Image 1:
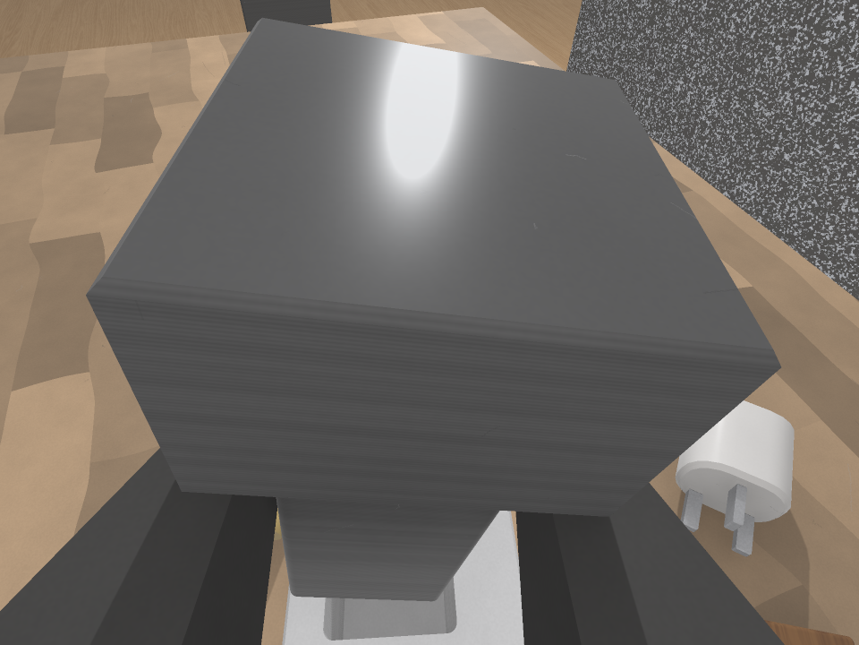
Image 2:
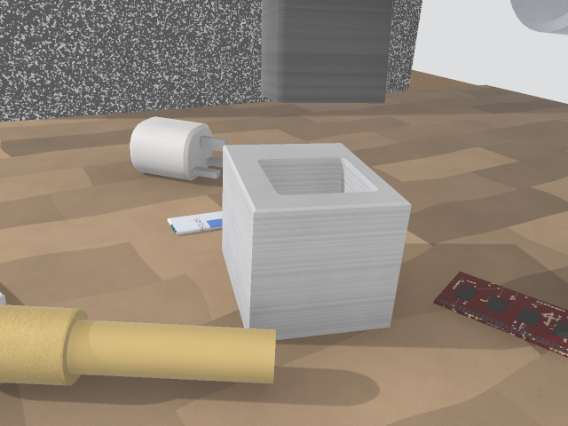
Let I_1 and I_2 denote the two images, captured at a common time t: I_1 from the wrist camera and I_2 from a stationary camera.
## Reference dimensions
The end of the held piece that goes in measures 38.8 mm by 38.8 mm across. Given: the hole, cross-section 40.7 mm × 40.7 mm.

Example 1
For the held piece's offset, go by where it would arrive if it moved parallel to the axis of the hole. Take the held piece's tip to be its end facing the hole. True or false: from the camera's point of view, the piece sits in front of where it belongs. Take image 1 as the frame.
False
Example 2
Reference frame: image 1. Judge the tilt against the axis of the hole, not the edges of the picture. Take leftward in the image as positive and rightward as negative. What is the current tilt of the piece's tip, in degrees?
8°
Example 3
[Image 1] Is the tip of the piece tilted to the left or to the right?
The tip is tilted to the left.
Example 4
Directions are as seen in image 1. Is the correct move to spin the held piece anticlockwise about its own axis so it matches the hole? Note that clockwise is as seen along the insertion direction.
yes
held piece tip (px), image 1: (371, 522)
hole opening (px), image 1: (390, 564)
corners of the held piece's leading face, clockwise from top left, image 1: (311, 454), (437, 463), (440, 601), (288, 596)
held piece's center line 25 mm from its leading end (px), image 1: (379, 485)
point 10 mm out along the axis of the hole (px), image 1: (389, 555)
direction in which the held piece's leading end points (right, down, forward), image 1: [-0.16, 0.66, 0.74]
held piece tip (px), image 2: (318, 98)
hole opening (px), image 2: (314, 174)
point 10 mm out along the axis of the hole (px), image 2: (316, 151)
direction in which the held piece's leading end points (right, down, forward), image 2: [-0.02, 0.96, 0.29]
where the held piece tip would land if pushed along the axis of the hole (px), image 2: (311, 178)
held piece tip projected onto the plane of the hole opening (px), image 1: (377, 557)
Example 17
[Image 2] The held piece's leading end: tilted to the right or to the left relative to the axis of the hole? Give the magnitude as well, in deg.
3 degrees right
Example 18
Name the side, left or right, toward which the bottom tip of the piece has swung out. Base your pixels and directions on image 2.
right
